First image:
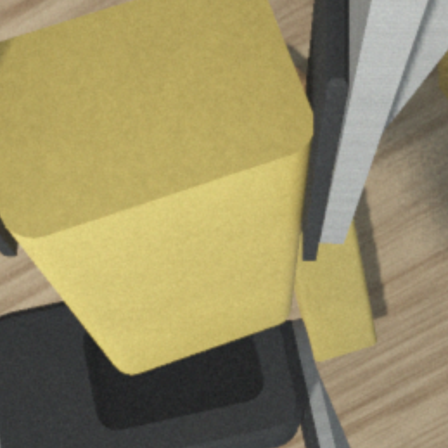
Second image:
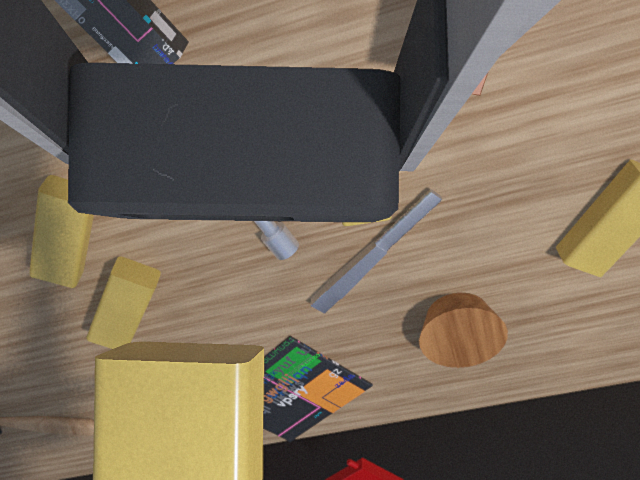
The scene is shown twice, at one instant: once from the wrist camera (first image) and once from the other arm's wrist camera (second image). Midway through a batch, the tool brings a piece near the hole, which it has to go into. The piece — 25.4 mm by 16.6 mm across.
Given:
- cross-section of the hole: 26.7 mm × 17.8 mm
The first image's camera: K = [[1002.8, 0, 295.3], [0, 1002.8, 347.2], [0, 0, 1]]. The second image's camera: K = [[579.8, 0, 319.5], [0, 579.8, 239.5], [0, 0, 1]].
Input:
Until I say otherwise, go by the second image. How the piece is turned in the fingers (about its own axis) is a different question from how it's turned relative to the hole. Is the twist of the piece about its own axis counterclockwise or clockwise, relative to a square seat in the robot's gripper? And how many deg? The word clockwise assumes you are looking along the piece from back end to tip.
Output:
20.5° counterclockwise
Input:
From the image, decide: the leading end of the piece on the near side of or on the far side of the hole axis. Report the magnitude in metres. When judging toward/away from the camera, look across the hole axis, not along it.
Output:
0.005 m to the far side
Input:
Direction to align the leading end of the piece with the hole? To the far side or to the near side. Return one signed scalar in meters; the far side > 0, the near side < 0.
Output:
-0.005
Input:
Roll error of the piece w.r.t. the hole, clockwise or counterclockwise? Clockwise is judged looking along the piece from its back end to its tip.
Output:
counterclockwise
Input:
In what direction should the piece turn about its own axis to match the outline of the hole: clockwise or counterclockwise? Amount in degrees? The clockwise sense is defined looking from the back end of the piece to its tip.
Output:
7.0° clockwise
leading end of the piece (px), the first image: (189, 292)
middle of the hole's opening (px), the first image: (173, 360)
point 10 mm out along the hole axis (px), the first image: (167, 348)
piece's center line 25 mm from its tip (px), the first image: (173, 236)
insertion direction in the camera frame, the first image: [-0.03, 0.20, 0.98]
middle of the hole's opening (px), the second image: (211, 217)
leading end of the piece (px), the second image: (183, 351)
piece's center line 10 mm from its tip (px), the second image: (183, 410)
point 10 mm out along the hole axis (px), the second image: (211, 279)
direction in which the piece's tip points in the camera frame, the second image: [0.01, -1.00, 0.00]
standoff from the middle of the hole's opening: 0.023 m
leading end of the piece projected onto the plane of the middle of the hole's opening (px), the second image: (185, 218)
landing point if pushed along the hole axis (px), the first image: (199, 328)
